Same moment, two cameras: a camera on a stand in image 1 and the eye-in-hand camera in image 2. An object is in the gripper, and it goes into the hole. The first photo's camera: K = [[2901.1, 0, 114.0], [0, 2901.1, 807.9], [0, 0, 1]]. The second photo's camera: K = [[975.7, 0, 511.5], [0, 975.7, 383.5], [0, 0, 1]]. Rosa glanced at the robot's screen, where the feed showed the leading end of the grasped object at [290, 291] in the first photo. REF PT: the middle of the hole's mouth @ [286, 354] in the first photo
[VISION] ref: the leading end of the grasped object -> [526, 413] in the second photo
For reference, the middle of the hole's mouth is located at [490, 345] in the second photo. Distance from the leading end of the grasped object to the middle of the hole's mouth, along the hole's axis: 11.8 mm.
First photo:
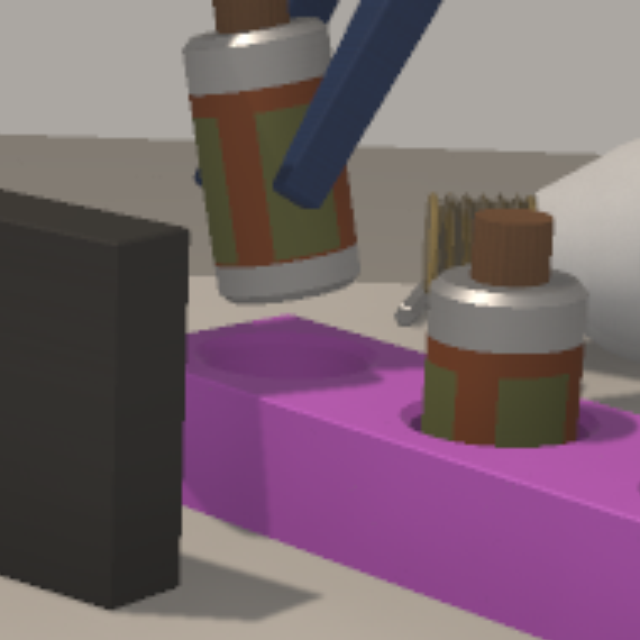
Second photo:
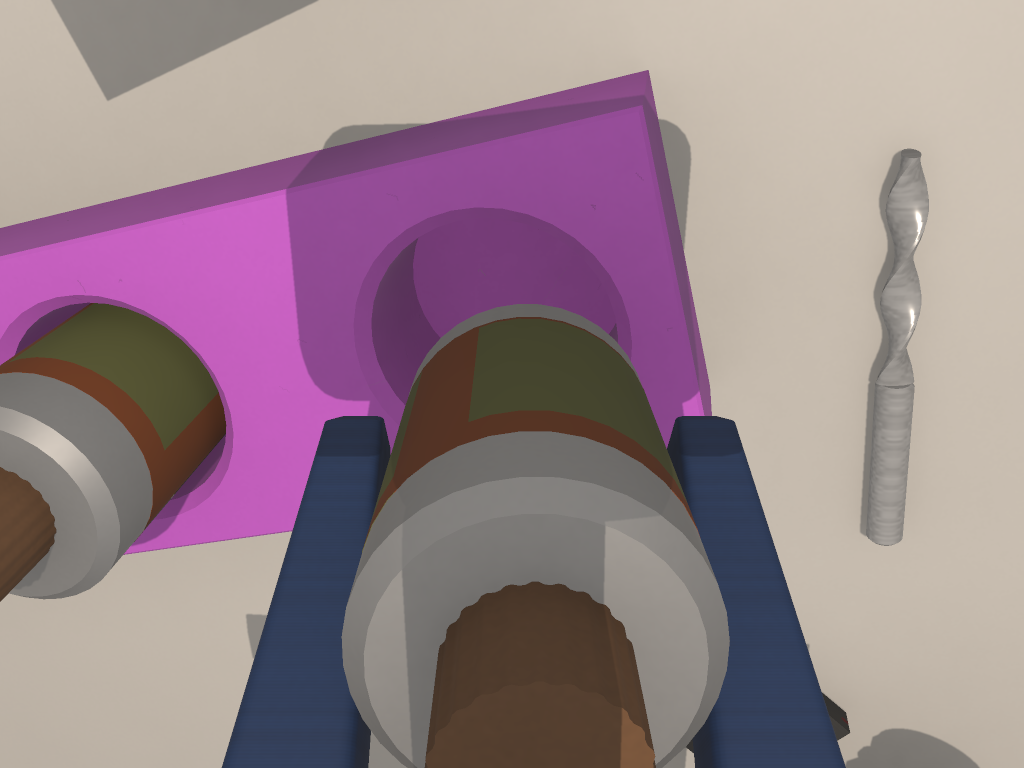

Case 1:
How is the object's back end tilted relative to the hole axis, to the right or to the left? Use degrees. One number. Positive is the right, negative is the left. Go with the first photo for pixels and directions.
-11
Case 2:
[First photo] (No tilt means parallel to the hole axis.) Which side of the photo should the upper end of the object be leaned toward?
The right.
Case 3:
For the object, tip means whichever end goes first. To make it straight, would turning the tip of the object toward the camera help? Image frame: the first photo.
No
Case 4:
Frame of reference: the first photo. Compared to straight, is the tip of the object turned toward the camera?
Yes
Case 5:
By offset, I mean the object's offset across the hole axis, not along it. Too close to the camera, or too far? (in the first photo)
Too far.
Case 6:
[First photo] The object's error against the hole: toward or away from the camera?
Away
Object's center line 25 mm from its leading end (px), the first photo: [274, 172]
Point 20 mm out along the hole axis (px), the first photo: [290, 260]
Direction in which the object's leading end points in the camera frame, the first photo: [0.16, 0.94, 0.31]
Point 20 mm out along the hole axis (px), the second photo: [461, 411]
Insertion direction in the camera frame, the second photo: [0.15, -0.44, 0.89]
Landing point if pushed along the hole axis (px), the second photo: [537, 374]
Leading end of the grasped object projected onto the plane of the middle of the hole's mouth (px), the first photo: [288, 345]
